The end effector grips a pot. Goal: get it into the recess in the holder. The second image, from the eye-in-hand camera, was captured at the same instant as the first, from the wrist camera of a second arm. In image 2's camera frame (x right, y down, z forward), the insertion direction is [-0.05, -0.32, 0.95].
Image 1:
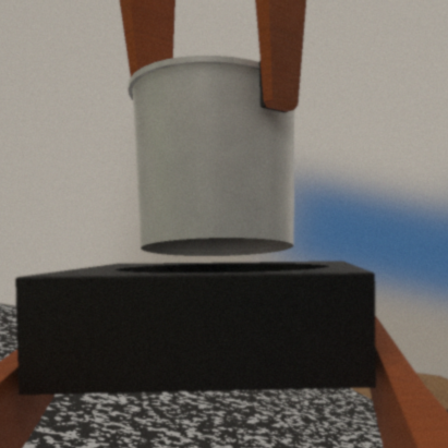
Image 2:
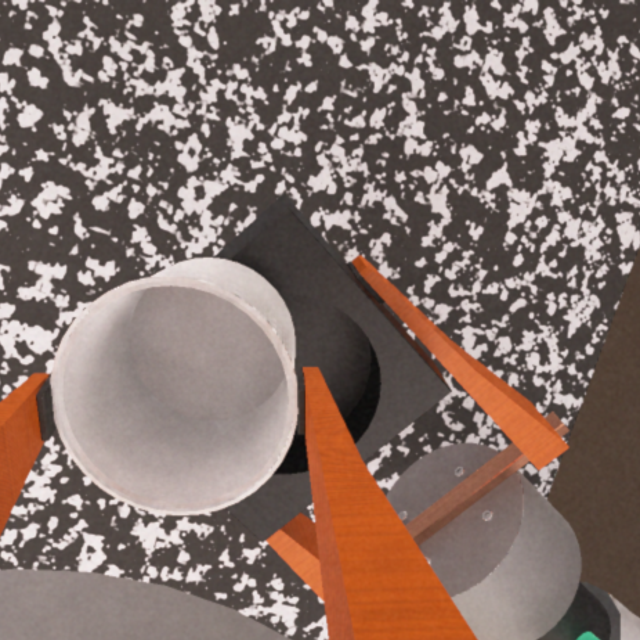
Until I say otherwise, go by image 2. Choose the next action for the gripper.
Tilt the pot's rear end 6° to the right and 5° away from the viewer, pivoting on its leading end. Shift the pot 24.7 mm to the right and 18.2 mm away from the viewer. Then push it straight in.
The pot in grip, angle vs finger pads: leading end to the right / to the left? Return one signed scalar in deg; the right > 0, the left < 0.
6
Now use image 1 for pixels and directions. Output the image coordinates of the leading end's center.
(218, 248)
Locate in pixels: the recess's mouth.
(225, 267)
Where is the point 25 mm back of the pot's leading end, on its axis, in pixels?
(217, 180)
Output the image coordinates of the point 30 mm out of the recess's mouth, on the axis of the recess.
(223, 171)
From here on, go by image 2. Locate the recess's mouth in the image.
(284, 388)
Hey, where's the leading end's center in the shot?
(210, 342)
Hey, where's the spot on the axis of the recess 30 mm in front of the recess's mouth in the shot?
(288, 426)
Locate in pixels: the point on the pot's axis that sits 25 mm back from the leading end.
(197, 363)
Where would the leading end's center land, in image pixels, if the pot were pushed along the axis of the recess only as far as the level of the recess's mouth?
(211, 336)
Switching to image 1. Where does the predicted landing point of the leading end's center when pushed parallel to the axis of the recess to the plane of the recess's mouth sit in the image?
(218, 263)
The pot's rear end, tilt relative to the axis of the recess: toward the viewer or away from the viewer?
away
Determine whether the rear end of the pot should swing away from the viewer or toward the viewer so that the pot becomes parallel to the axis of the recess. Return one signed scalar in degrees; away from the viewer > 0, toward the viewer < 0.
-8
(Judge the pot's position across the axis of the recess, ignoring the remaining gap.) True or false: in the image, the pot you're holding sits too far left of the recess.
True
